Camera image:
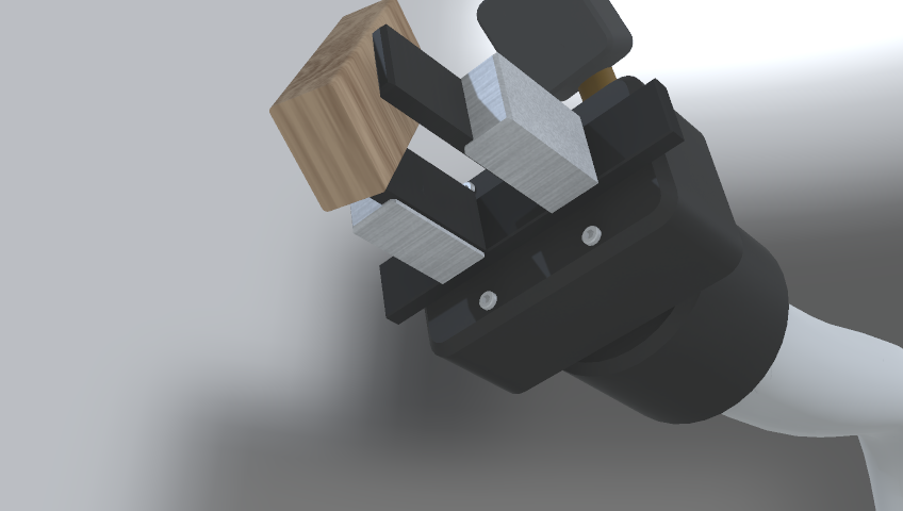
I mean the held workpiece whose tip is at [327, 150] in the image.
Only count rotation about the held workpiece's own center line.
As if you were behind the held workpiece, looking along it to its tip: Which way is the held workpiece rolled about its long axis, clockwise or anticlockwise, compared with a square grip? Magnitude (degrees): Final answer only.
15 degrees anticlockwise

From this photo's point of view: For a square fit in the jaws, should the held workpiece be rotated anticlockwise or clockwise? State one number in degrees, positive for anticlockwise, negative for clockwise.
15

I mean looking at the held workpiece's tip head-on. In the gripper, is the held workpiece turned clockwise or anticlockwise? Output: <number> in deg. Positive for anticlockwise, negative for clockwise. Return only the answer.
-15

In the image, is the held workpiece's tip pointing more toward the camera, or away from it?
toward
